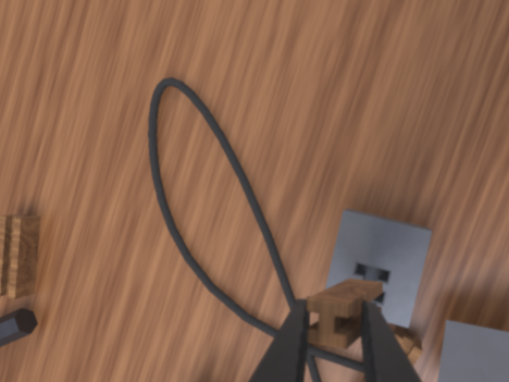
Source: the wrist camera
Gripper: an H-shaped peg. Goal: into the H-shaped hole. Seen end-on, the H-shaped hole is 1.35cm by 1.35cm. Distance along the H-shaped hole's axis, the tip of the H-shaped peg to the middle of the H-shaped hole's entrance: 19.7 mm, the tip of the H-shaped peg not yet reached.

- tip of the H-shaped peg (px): (365, 297)
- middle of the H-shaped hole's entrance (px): (369, 283)
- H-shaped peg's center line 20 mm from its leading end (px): (348, 308)
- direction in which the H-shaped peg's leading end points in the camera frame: [0.40, 0.01, 0.92]
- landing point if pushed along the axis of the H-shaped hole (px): (369, 286)
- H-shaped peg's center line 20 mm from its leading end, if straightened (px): (360, 311)
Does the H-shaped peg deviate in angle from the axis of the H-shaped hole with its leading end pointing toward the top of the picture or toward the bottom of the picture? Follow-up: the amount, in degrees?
2° down
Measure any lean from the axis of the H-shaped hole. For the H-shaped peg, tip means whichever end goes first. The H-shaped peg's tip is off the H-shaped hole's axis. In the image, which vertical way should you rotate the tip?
Up
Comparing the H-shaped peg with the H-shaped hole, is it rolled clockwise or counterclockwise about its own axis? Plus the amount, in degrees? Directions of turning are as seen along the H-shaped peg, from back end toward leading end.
11° counterclockwise
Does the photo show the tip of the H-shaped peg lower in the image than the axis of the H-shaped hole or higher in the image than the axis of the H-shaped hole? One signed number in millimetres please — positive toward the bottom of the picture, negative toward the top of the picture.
+1.3
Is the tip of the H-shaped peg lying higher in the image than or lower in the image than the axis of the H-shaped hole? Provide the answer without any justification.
lower
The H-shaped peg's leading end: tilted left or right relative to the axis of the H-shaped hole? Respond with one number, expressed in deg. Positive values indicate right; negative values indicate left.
+11
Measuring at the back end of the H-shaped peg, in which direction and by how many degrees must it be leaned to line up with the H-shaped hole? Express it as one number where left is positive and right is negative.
-11°
